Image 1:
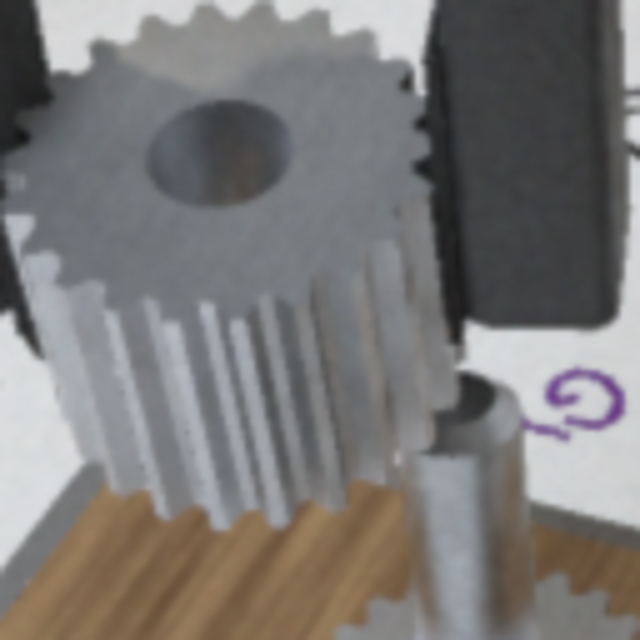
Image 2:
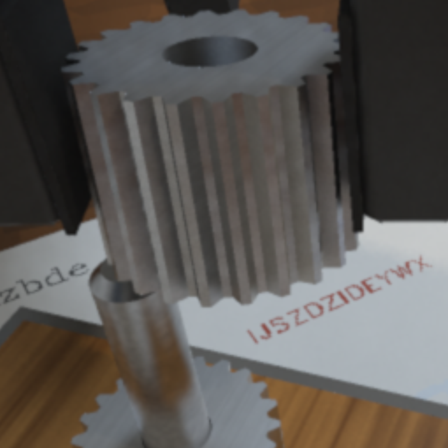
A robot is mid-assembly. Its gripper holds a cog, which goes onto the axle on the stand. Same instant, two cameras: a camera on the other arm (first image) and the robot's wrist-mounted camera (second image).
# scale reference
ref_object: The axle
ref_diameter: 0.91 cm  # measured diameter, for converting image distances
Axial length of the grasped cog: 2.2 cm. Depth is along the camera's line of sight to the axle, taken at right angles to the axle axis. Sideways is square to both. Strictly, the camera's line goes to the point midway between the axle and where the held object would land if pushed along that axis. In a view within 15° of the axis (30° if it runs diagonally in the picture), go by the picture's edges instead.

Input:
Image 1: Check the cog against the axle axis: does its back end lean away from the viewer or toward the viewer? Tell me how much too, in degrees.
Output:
10 degrees toward
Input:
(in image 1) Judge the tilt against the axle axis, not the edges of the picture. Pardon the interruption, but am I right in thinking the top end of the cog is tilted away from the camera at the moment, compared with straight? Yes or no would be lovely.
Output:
No
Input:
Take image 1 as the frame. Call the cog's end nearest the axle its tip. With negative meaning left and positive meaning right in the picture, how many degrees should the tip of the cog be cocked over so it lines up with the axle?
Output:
-2°
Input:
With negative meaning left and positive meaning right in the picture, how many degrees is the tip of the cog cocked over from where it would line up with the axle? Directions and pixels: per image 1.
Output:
2°
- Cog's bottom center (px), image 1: x=263, y=363
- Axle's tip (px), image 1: x=456, y=397
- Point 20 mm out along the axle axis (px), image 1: x=435, y=174
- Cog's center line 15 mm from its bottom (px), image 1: x=234, y=222
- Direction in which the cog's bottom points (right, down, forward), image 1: [0.02, 0.67, 0.75]
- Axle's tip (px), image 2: x=126, y=265
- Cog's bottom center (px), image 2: x=237, y=236
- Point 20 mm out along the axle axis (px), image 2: x=81, y=117
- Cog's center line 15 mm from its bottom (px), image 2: x=219, y=113
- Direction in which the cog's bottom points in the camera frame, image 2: [0.00, 0.83, 0.55]
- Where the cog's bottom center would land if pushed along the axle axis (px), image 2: x=241, y=259
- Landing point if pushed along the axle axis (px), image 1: x=269, y=400
